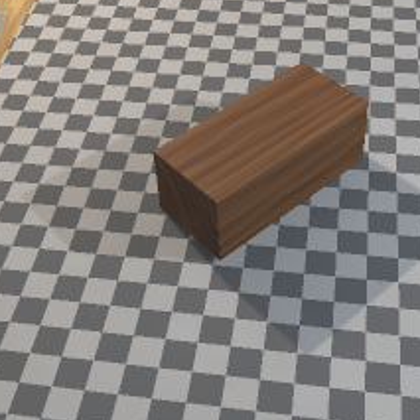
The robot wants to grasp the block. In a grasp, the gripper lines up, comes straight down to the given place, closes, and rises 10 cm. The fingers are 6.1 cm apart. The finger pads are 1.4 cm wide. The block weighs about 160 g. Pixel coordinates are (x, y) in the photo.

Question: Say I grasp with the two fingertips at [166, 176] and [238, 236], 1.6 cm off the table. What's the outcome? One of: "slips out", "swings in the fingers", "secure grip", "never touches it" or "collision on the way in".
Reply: secure grip
